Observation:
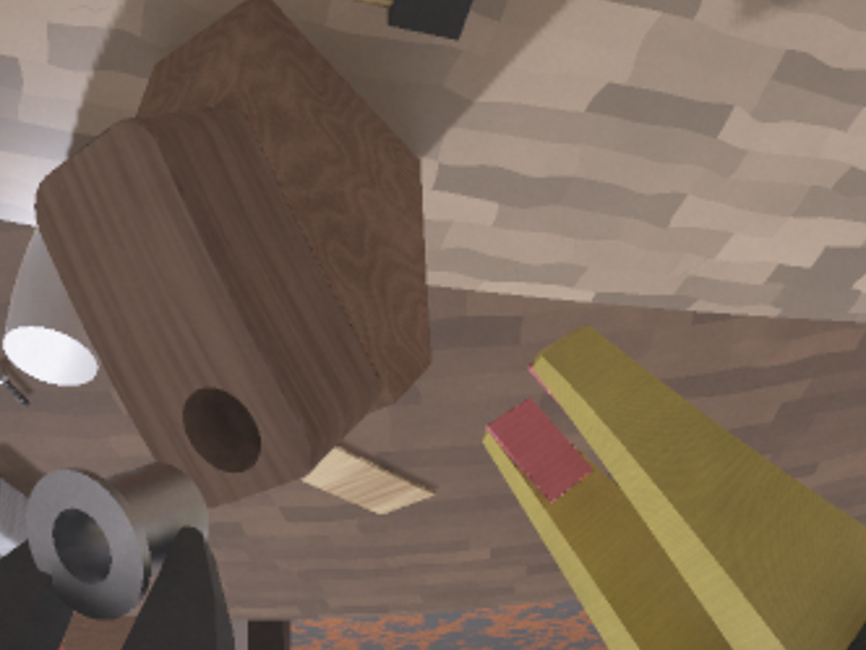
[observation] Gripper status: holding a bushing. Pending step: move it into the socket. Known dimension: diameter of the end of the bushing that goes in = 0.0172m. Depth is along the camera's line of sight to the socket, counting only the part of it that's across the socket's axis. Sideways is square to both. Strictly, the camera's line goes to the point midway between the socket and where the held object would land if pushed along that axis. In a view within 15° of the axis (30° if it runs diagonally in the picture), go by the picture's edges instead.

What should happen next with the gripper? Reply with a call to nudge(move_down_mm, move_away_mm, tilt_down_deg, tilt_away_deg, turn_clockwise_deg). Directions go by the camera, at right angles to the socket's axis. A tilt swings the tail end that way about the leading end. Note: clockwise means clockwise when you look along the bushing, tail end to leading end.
nudge(-5.3, 5.6, 10, 11, 0)
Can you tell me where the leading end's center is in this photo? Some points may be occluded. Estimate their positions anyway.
(167, 511)
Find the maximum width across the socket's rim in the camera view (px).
95 px
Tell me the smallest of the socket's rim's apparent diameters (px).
66 px
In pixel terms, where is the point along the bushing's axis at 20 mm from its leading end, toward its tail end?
(93, 541)
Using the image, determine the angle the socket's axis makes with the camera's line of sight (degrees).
43°
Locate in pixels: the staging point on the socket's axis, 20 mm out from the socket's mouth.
(164, 474)
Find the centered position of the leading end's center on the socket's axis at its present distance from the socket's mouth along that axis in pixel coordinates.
(131, 499)
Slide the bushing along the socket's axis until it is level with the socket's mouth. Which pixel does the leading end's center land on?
(253, 439)
